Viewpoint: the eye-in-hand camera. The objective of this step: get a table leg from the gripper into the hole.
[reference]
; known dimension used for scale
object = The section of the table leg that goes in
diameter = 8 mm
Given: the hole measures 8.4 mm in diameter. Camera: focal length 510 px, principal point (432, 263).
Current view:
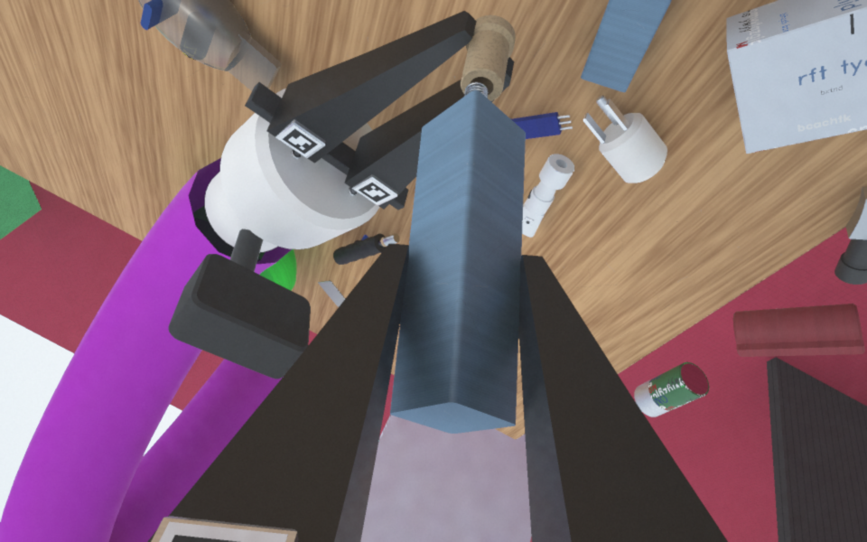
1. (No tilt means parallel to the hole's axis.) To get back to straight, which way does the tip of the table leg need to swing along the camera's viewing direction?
Toward the camera
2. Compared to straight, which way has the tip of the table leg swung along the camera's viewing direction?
Away from the camera
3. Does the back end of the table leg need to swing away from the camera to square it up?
Yes
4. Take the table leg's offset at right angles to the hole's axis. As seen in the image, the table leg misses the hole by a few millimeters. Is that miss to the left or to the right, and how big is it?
To the left, 1 mm
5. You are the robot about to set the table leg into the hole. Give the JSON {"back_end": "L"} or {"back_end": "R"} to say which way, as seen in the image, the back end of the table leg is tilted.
{"back_end": "R"}
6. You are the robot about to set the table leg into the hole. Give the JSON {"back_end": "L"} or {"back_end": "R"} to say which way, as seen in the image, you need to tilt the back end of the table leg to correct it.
{"back_end": "L"}
